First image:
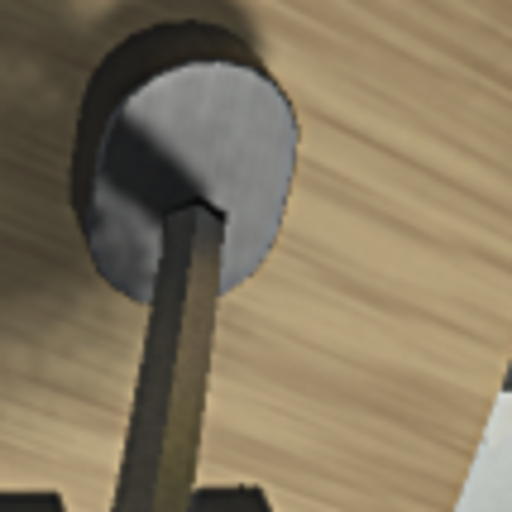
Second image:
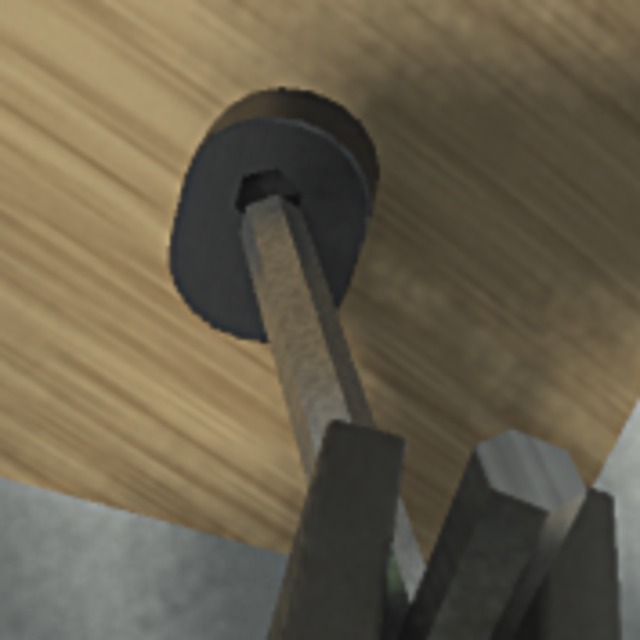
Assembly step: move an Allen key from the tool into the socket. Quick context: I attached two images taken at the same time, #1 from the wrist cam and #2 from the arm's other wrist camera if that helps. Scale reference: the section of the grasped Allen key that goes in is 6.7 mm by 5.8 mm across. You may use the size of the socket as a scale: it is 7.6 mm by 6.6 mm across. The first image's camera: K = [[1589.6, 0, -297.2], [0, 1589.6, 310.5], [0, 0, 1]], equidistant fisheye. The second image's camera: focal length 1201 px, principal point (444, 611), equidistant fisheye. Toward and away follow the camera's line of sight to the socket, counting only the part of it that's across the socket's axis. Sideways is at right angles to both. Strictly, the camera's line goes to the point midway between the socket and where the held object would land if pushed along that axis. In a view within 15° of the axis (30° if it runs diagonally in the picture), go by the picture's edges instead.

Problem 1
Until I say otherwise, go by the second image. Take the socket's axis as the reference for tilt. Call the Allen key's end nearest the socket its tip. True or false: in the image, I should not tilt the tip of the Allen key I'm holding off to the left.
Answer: True

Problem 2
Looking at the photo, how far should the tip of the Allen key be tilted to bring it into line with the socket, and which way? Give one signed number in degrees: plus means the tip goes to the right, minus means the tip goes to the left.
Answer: 19°

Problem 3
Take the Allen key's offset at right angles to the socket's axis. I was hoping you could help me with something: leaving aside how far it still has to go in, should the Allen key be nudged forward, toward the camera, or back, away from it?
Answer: forward

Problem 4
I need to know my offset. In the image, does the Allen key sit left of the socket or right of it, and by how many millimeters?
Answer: Right of it, 1 mm
